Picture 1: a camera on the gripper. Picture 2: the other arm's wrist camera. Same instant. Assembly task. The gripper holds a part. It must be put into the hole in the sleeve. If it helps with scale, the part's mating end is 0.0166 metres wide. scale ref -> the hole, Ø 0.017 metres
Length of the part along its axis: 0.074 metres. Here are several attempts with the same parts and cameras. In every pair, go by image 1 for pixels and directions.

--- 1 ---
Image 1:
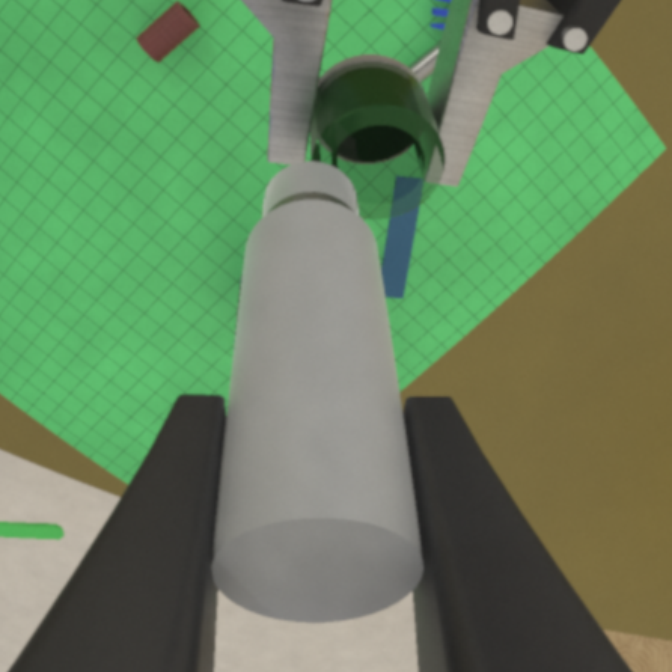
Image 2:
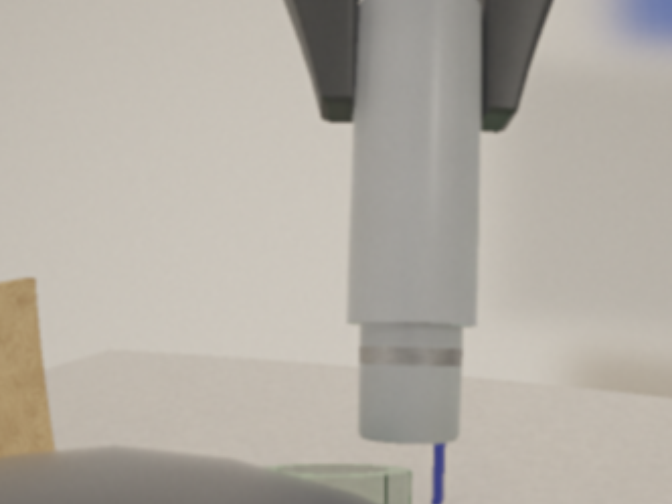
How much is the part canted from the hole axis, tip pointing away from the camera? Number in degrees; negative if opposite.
5
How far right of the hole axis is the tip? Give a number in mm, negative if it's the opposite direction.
-12.9
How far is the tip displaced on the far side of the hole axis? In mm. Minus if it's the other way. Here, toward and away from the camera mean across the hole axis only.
3.0
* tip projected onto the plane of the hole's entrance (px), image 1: (309, 186)
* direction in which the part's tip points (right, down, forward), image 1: [0.00, -0.58, 0.81]

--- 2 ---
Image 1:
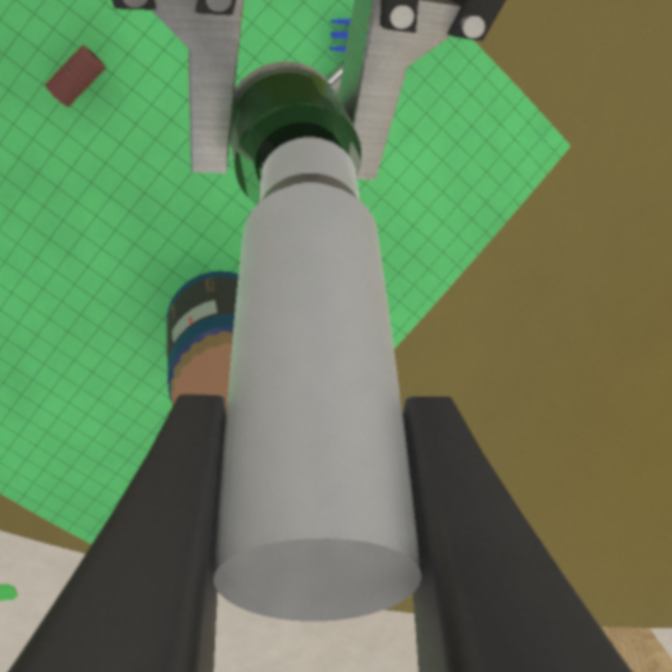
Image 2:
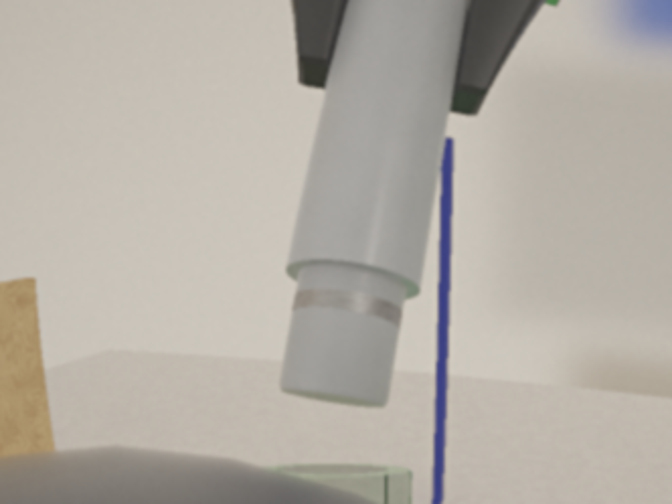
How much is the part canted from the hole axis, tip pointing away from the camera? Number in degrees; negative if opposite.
-1
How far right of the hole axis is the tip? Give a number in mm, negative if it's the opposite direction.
0.8
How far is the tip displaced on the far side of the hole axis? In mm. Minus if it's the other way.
-2.6
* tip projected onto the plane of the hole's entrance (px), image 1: (299, 149)
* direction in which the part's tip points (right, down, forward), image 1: [0.00, -0.65, 0.76]

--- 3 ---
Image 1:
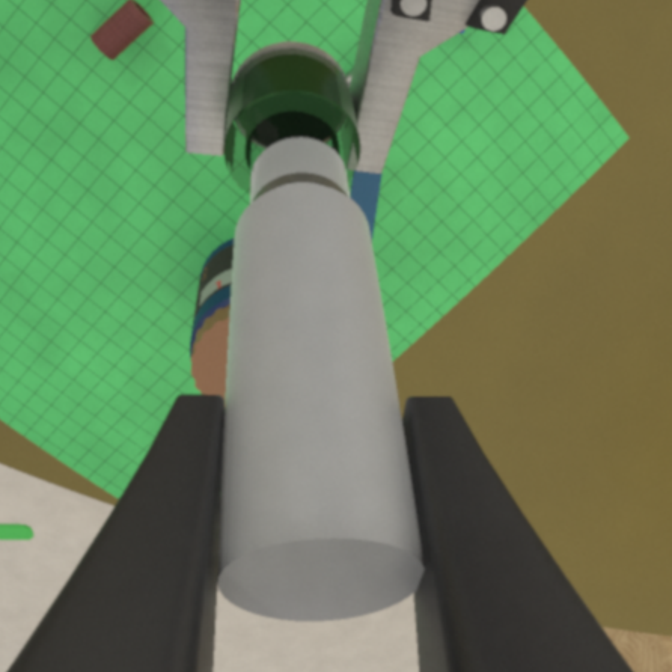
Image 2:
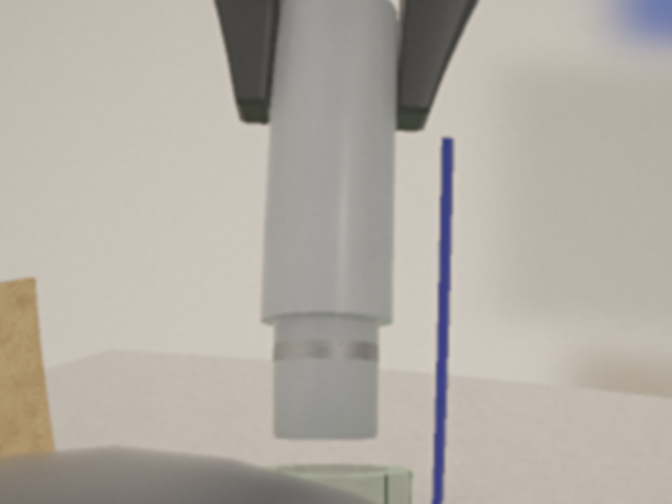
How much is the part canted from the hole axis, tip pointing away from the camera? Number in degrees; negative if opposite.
0
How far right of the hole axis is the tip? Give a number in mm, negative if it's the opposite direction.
0.9
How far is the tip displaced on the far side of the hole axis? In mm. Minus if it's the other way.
2.1
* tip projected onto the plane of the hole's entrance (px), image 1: (297, 162)
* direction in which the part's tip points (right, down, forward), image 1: [-0.03, -0.66, 0.75]

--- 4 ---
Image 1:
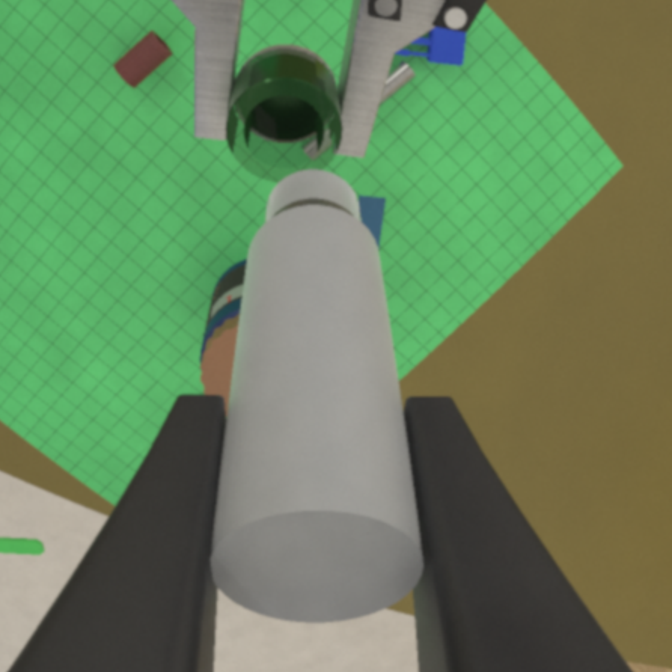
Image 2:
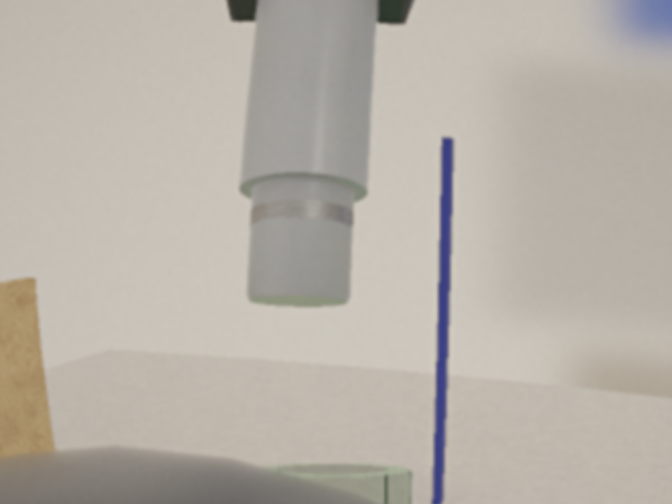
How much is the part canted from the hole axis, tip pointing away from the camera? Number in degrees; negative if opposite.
3
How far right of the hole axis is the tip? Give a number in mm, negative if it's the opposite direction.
5.6
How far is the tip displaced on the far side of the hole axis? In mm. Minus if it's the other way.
3.1
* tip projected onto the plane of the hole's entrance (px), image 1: (310, 145)
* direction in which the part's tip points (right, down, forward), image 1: [0.01, -0.55, 0.83]

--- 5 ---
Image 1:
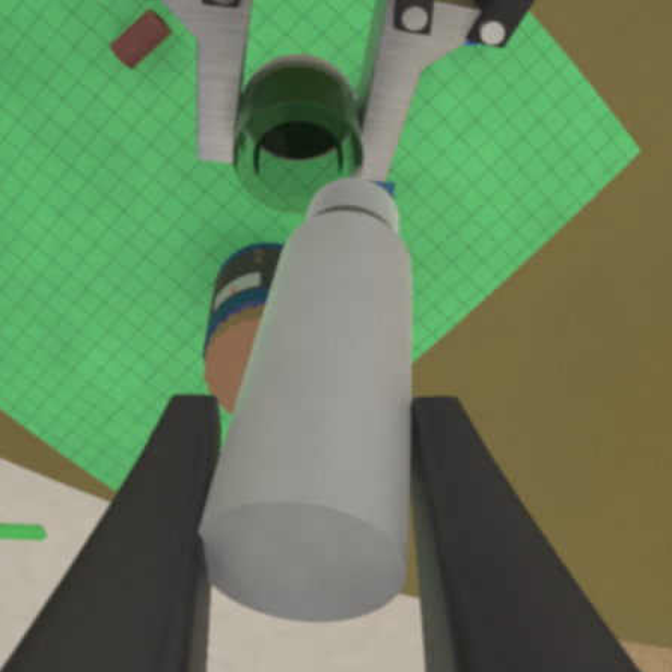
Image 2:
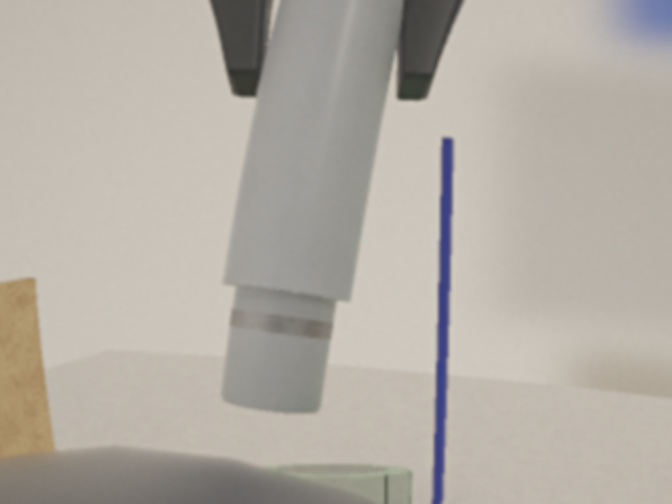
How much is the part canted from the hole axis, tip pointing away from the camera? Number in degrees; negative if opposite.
9
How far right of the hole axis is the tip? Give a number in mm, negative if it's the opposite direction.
9.5
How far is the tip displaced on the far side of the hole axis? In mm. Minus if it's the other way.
6.8
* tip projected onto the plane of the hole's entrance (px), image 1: (349, 188)
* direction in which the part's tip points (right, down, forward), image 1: [0.13, -0.53, 0.84]
